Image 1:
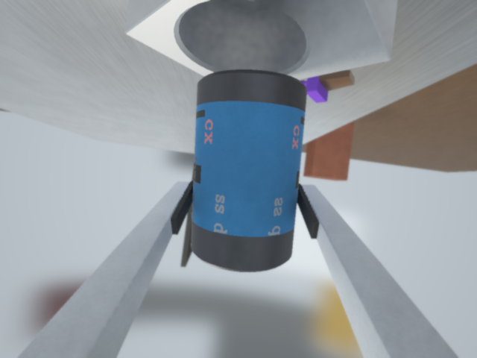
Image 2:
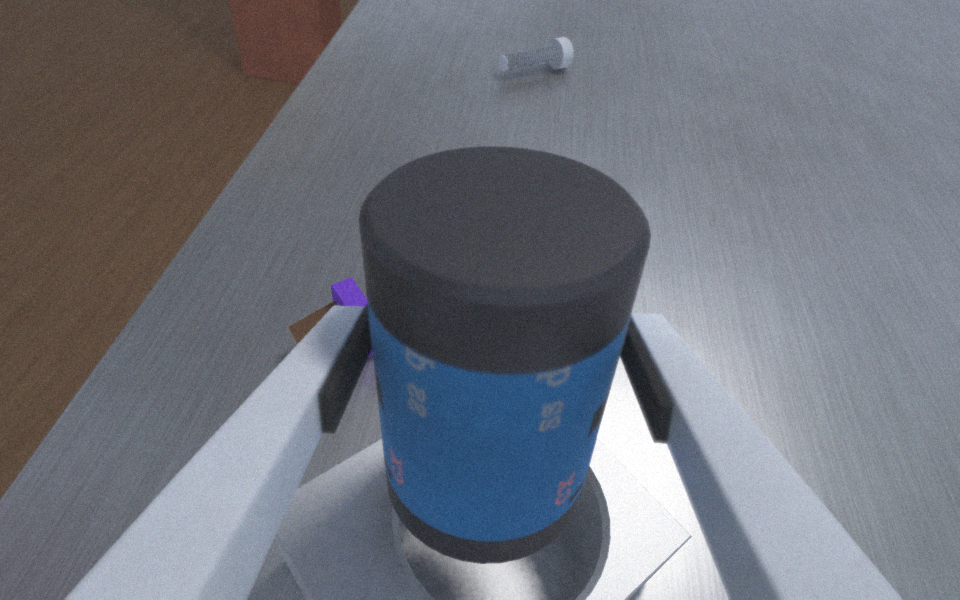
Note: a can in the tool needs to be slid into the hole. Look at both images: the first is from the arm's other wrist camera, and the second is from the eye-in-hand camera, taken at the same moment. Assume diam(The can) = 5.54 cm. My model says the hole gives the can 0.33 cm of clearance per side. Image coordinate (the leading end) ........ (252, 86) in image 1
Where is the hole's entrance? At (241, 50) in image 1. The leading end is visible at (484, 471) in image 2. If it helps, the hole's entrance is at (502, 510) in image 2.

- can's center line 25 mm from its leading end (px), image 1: (248, 135)
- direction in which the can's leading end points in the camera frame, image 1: [0.06, -0.99, -0.12]
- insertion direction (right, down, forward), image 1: [0.13, -0.99, 0.02]
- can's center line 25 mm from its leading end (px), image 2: (488, 415)
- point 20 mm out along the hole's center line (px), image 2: (511, 481)
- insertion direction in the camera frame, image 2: [-0.10, 0.67, 0.74]
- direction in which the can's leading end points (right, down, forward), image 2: [-0.04, 0.77, 0.64]
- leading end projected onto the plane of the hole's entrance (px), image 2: (479, 494)
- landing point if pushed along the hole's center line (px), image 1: (255, 56)

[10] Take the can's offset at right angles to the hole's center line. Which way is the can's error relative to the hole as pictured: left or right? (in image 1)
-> Right

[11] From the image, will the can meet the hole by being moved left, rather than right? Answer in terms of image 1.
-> Yes

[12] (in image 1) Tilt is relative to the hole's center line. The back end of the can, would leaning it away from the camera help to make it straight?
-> No

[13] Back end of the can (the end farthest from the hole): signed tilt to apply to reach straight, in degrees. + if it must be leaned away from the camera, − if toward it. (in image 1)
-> -8°

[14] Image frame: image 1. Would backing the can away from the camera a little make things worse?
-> Yes

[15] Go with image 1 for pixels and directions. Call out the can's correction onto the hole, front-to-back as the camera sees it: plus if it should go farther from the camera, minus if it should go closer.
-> -4 mm

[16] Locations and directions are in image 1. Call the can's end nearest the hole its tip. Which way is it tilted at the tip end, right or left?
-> left

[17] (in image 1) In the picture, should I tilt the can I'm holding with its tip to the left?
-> No

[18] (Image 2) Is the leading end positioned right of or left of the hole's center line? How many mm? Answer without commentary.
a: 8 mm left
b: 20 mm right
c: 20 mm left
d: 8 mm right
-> a

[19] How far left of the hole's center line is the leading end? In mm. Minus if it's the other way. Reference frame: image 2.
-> 8
